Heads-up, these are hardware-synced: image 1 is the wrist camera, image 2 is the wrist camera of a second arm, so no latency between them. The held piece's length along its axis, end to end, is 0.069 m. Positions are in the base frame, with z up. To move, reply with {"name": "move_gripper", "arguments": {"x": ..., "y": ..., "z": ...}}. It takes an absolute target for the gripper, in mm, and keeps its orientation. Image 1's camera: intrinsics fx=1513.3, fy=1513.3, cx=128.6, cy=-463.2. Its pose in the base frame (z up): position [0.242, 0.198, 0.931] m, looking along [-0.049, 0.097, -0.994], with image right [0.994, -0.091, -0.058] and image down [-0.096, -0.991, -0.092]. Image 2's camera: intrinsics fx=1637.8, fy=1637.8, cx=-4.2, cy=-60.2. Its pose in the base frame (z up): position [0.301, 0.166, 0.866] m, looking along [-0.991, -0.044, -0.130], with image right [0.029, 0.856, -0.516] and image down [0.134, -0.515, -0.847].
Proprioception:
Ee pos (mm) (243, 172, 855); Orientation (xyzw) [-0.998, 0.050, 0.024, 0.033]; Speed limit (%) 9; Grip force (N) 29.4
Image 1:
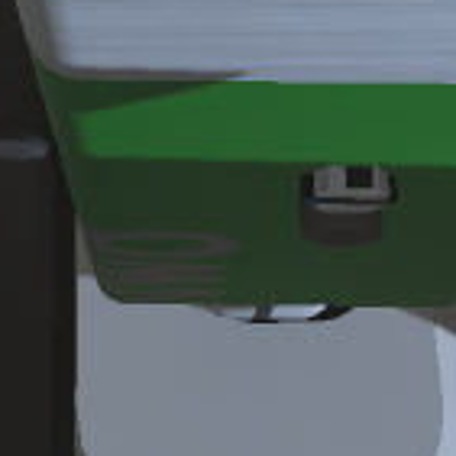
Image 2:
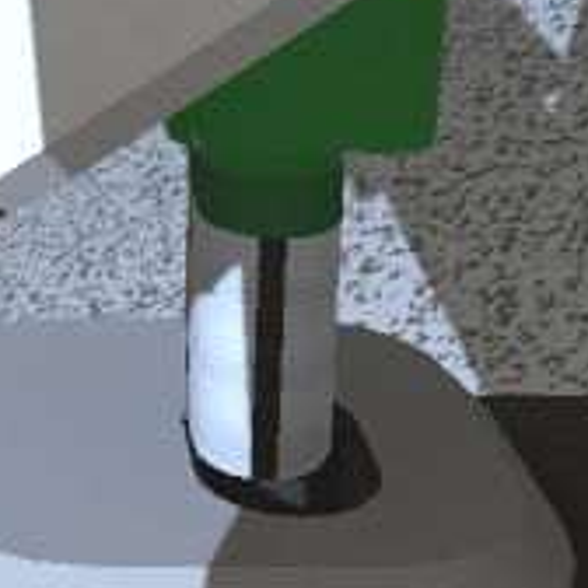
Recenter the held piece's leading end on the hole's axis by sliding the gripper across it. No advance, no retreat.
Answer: {"name": "move_gripper", "arguments": {"x": 244, "y": 173, "z": 855}}
